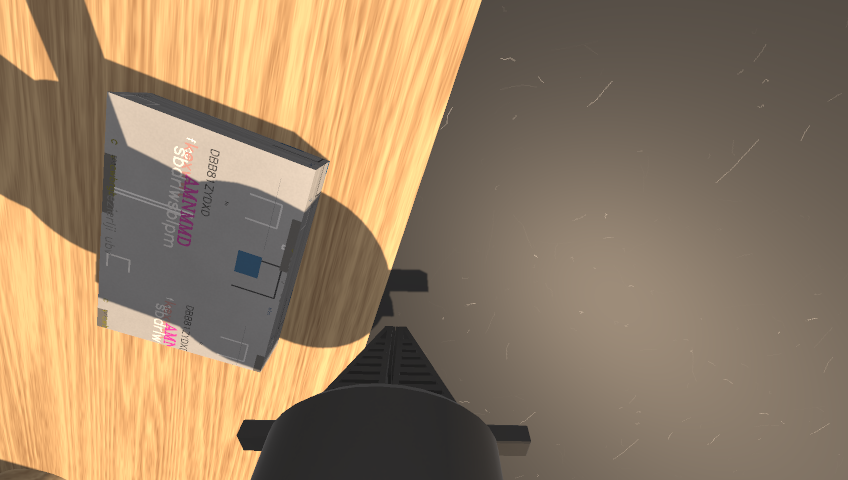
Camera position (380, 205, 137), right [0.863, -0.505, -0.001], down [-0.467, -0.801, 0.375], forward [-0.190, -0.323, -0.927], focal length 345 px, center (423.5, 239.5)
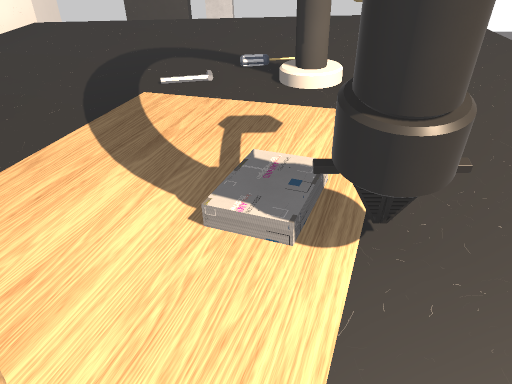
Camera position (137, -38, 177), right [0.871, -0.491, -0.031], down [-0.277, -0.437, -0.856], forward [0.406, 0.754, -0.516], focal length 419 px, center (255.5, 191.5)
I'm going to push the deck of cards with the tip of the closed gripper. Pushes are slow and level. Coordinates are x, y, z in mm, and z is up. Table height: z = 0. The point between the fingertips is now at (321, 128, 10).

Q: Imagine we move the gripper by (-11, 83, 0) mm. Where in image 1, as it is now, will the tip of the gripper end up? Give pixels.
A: (253, 187)

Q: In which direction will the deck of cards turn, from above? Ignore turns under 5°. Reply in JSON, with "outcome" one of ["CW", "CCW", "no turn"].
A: {"outcome": "CCW"}

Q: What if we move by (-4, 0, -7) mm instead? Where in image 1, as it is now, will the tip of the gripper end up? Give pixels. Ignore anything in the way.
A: (390, 326)
